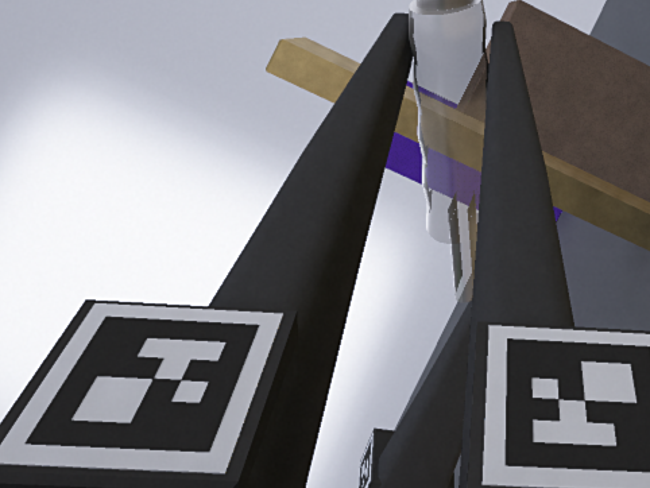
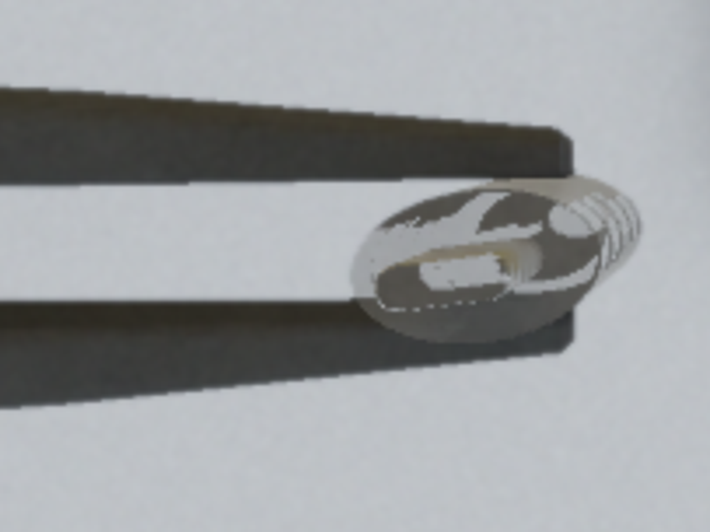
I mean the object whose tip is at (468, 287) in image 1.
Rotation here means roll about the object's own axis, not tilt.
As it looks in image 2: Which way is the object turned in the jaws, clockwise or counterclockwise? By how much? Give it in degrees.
counterclockwise, 8°
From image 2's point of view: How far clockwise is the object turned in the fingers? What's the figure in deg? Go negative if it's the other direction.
-8
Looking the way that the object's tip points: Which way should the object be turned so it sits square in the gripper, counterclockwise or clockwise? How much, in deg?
counterclockwise, 8°
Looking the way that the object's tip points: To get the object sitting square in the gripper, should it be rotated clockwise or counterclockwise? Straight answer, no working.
counterclockwise
